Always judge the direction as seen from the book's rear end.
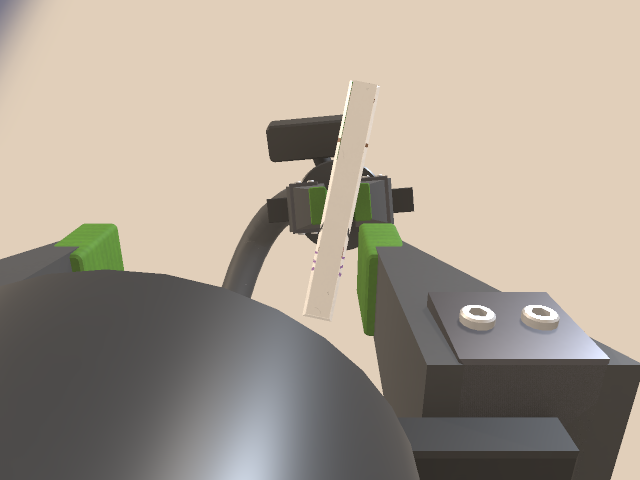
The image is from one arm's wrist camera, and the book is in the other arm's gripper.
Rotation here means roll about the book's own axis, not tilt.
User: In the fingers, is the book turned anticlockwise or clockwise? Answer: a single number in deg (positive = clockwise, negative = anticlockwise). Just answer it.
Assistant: -16
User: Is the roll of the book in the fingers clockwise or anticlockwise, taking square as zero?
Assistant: Anticlockwise
